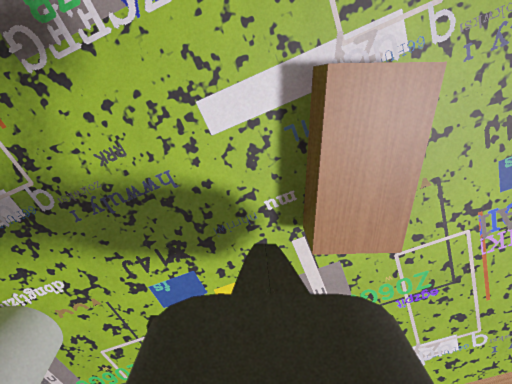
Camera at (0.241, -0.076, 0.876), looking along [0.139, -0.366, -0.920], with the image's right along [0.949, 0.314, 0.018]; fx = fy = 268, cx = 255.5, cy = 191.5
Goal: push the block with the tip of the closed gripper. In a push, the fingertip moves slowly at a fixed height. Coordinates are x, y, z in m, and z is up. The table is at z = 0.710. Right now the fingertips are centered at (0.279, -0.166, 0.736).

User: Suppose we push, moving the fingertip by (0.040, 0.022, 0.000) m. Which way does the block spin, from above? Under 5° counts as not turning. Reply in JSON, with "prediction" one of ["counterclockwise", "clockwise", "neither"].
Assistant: {"prediction": "counterclockwise"}
